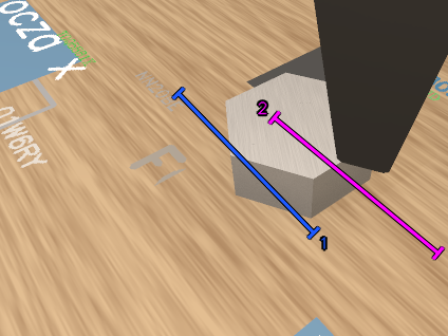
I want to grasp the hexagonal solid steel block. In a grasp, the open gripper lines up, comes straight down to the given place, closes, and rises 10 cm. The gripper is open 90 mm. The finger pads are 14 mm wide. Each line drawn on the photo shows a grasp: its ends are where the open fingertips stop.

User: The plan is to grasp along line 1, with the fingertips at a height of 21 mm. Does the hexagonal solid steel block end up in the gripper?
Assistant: No
